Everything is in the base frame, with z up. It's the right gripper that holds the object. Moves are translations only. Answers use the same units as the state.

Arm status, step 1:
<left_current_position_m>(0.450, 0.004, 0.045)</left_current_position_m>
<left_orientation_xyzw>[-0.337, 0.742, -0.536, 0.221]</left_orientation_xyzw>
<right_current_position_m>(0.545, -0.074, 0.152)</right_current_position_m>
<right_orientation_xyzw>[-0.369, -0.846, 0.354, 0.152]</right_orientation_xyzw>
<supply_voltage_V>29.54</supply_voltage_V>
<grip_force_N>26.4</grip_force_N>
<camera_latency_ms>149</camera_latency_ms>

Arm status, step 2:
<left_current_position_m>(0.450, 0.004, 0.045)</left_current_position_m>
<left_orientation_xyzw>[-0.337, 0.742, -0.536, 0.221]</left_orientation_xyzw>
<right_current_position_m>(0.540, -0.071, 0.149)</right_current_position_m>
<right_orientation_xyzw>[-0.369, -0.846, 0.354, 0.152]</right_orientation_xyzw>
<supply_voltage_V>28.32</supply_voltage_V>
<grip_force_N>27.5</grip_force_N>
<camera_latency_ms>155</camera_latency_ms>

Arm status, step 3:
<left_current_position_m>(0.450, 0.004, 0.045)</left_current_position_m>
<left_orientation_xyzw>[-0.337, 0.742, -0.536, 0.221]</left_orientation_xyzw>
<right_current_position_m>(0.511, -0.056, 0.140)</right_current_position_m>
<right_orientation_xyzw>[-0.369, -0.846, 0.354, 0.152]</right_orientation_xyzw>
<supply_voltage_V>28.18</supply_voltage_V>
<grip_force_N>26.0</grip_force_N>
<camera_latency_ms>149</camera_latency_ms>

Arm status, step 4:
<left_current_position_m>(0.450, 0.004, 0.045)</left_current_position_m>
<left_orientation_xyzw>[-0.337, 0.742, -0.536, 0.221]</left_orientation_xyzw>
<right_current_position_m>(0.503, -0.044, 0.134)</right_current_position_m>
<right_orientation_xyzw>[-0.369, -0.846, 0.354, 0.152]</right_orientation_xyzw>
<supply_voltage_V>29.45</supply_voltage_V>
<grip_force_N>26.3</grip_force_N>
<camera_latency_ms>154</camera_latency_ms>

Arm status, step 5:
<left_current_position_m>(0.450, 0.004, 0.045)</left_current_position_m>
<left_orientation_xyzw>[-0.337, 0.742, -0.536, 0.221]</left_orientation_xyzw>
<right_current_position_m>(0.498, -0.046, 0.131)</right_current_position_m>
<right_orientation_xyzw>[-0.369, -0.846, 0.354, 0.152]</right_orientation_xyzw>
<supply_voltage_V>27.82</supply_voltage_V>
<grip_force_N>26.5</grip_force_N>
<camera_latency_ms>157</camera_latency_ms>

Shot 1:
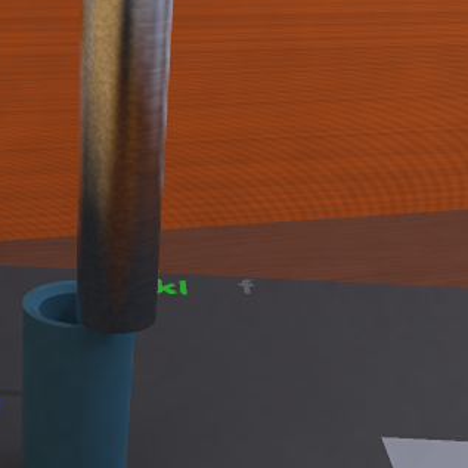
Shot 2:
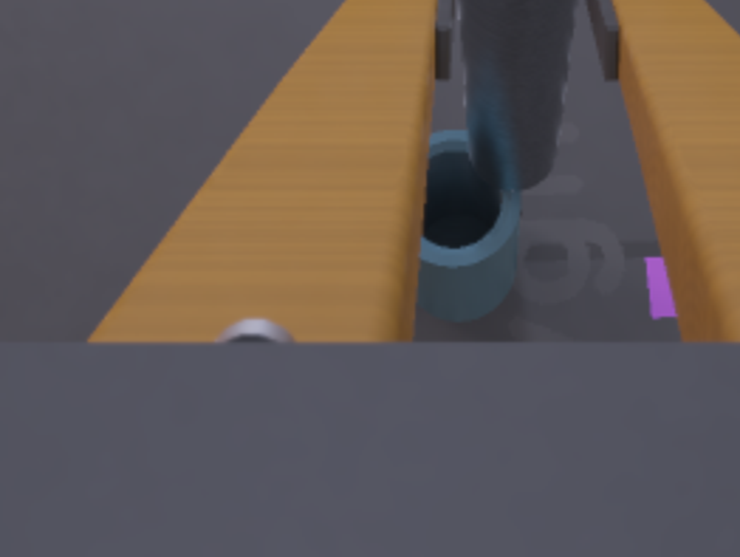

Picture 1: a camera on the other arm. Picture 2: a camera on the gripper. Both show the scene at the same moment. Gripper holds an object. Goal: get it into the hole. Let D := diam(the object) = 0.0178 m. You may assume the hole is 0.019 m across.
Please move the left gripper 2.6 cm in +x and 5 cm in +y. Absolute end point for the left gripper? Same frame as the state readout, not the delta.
(0.476, 0.054, 0.045)

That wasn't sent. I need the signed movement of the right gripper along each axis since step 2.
(-0.042, 0.025, -0.018)
